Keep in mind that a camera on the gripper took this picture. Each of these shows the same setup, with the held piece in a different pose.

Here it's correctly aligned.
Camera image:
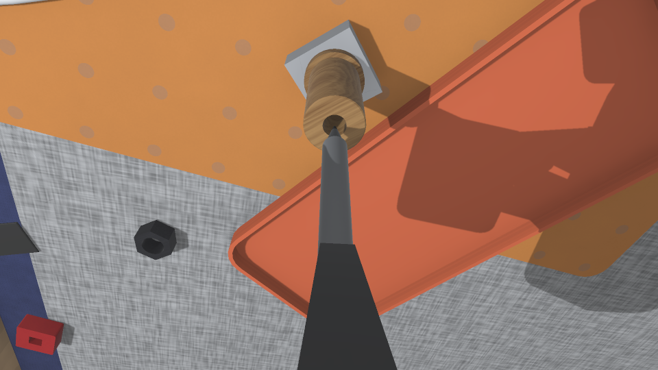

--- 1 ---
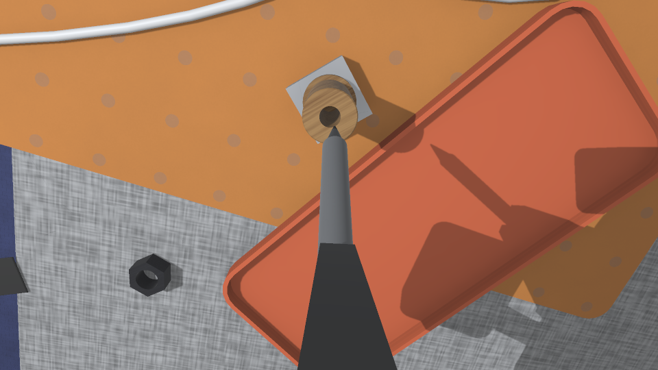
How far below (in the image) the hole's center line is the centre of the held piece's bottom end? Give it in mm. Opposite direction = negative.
0.3
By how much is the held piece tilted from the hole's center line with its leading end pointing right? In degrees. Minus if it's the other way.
1
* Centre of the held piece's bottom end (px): (334, 126)
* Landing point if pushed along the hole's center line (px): (333, 117)
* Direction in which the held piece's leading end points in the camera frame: [0.01, -0.57, 0.82]
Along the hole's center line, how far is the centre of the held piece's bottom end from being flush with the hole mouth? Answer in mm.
Can't tell exactly when looking along the axis: roughly 8 to 24 mm. A side view would settle it.

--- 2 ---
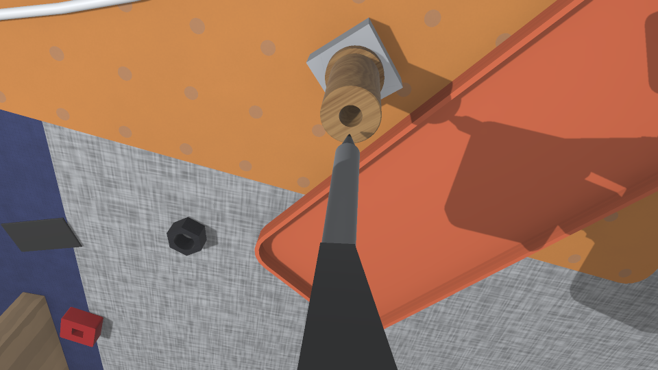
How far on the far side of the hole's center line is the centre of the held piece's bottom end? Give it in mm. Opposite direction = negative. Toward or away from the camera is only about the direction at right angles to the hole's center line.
4.3
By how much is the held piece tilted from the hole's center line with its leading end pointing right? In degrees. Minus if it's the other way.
0
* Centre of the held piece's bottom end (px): (349, 134)
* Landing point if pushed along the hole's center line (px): (350, 127)
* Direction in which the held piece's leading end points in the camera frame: [0.08, -0.53, 0.84]
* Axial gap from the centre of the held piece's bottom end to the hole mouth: 5.5 mm

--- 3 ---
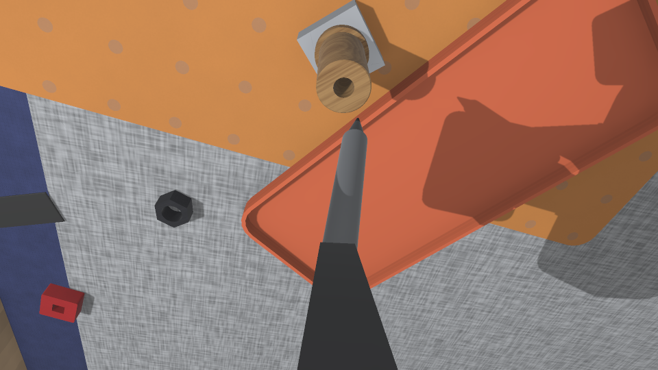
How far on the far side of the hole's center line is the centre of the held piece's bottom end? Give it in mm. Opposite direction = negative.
0.8
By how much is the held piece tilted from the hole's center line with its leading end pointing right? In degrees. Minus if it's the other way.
7
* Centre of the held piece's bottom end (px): (357, 118)
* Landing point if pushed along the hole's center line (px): (354, 88)
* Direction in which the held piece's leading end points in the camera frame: [0.12, -0.60, 0.79]
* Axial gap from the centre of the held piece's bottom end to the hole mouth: 25.7 mm

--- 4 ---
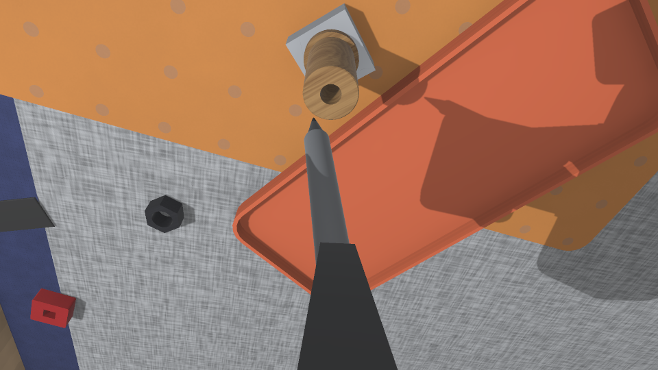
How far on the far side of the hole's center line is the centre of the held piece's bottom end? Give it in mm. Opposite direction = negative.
-0.3
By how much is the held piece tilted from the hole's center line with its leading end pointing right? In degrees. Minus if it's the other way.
-6
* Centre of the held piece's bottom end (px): (313, 118)
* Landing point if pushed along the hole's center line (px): (315, 92)
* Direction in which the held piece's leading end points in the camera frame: [-0.10, -0.60, 0.79]
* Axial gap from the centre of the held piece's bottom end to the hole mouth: 21.7 mm

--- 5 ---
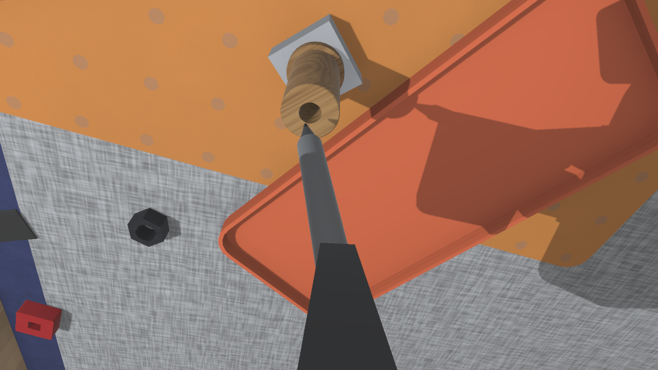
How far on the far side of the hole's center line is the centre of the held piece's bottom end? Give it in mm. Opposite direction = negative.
-0.8
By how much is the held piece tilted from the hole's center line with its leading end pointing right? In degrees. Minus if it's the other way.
-9
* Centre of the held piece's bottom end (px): (305, 124)
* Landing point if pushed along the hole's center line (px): (307, 110)
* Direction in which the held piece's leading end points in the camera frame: [-0.14, -0.58, 0.80]
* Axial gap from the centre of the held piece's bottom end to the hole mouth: 10.7 mm

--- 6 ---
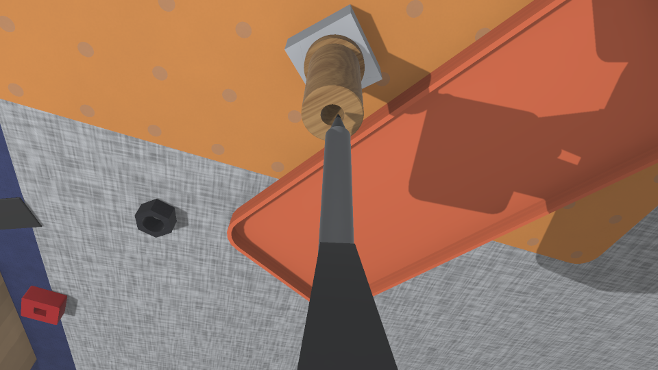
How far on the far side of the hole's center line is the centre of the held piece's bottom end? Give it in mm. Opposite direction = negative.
-2.0
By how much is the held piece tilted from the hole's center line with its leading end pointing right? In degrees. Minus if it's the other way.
0
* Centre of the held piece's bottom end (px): (338, 115)
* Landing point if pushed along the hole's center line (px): (338, 109)
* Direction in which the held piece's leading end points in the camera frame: [0.02, -0.62, 0.79]
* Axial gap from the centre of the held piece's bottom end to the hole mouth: 3.7 mm
